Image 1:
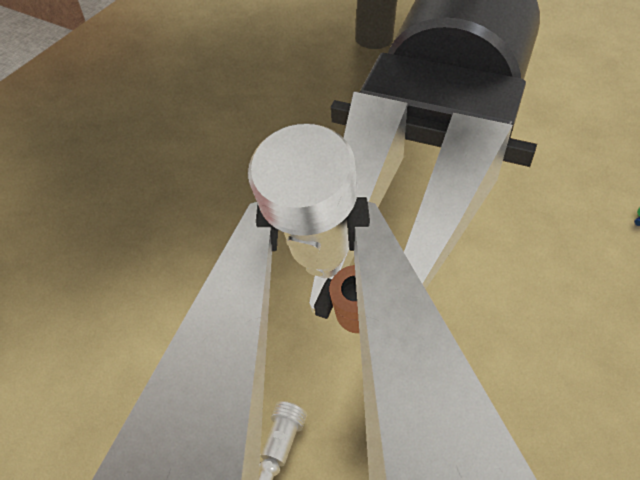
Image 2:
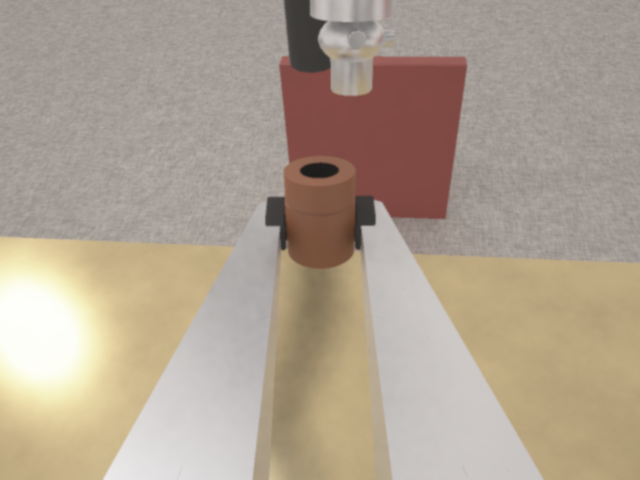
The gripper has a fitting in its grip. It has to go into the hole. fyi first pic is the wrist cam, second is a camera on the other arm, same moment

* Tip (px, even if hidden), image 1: x=325, y=265
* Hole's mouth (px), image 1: x=354, y=288
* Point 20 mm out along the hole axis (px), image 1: x=351, y=264
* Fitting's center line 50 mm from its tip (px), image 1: x=304, y=180
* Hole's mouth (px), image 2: x=319, y=170
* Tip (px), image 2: x=351, y=89
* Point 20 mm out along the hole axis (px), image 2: x=317, y=90
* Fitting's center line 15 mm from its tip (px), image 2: x=352, y=22
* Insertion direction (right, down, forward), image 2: [0.02, 0.85, 0.52]
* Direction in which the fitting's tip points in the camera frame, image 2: [0.02, 0.85, 0.52]
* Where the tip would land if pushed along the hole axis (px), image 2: x=350, y=165
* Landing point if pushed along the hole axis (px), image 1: x=331, y=287

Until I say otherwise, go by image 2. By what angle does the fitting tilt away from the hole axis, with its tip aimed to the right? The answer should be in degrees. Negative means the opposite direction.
0

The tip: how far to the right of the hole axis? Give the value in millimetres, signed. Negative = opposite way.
8

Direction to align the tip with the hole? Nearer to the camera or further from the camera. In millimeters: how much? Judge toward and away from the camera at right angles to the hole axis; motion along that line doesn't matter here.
Nearer, 3 mm

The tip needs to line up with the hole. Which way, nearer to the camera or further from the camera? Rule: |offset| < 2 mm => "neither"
Nearer

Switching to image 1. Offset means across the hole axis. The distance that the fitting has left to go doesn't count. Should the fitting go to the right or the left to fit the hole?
It should go to the right.

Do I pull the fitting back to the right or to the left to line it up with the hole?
right

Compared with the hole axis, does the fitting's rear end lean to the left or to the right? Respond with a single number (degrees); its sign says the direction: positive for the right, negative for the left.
0
